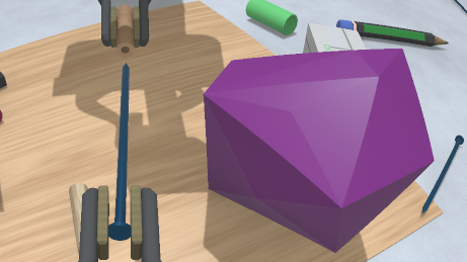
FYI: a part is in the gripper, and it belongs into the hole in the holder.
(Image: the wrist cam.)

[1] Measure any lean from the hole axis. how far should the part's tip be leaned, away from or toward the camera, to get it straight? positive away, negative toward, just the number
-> -6°
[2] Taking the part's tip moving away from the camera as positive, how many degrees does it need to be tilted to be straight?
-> -6°
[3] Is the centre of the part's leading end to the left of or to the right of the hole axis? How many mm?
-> 0 mm
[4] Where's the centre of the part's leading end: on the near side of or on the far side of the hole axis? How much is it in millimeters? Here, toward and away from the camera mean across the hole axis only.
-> near side, 4 mm
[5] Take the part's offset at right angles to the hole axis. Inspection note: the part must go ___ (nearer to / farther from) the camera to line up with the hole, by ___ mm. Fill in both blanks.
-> Farther from, 4 mm
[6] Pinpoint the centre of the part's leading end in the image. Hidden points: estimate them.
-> [126, 63]
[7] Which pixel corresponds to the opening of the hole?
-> [125, 50]
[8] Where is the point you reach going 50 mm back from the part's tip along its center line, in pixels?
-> [122, 162]
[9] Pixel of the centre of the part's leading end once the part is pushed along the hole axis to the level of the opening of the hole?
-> [125, 40]
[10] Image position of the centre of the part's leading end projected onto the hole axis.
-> [125, 73]
